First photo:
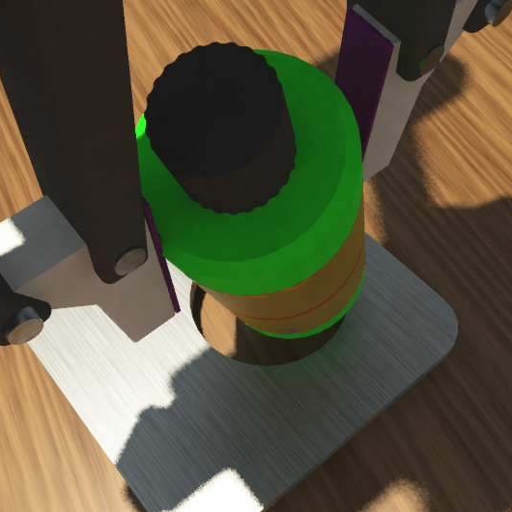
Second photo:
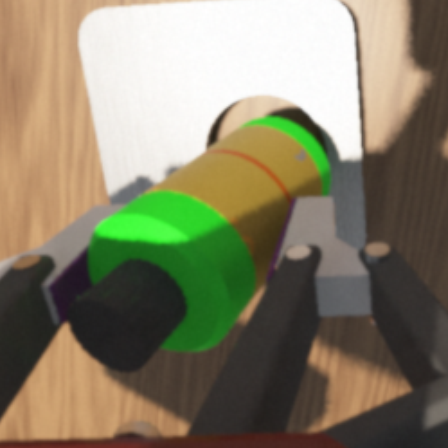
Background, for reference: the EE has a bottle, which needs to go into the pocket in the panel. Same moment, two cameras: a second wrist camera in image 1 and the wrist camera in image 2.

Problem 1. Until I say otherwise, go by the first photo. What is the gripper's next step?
Tilt the bottle's rear end 8° to the right and 18° away from the viewer, pivoting on its leading end. Move the bottle 6 mm to the left and 2 mm toward the viewer. Then push it straight in.
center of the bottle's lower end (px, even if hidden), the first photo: (292, 268)
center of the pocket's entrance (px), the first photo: (268, 293)
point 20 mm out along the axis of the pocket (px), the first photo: (263, 244)
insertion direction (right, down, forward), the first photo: [0.08, 0.43, 0.90]
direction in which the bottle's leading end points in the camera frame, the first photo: [0.20, 0.13, 0.97]
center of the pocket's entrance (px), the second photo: (266, 155)
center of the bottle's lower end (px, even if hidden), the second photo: (281, 167)
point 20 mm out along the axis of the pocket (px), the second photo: (250, 173)
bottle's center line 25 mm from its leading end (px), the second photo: (238, 208)
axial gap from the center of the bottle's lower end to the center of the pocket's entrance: 7 mm
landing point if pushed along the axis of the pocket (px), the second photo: (285, 160)
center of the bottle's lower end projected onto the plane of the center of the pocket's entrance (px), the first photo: (292, 284)
